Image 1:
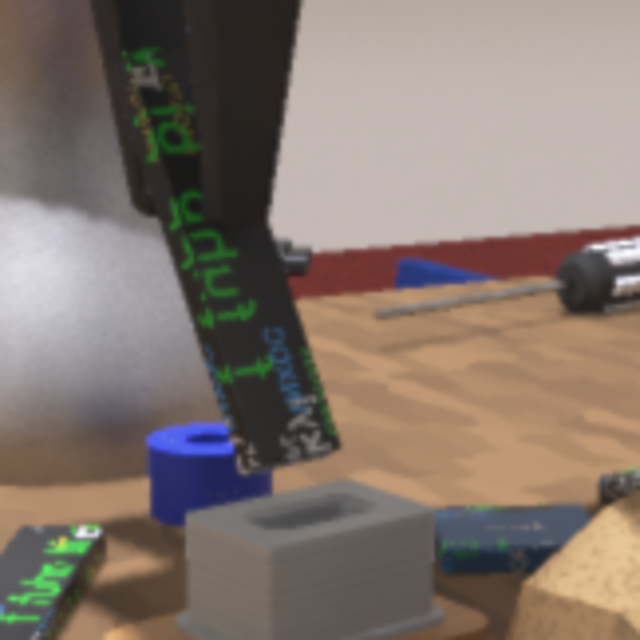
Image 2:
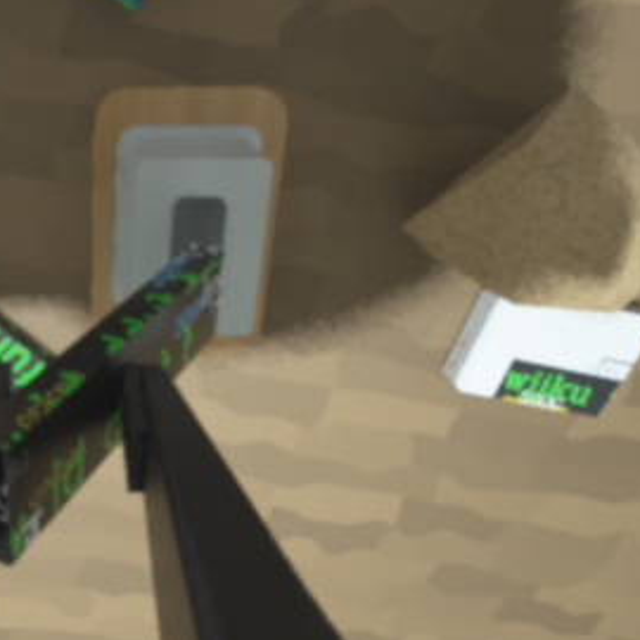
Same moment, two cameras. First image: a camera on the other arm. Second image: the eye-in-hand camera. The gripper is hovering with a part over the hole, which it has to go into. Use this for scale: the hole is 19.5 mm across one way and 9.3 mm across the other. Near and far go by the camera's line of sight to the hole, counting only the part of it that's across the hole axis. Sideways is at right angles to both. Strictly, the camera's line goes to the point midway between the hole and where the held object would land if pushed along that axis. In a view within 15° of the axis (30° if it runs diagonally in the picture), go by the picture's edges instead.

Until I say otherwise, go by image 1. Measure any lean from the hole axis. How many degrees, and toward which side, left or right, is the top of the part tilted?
18 degrees, left
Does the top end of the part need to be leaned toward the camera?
Yes
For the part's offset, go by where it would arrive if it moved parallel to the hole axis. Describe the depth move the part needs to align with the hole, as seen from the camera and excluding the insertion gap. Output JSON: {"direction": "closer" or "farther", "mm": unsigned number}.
{"direction": "farther", "mm": 2.2}
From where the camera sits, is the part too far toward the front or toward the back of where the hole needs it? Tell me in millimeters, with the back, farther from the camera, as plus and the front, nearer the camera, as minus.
-2.2 mm
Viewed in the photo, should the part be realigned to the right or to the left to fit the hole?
Right
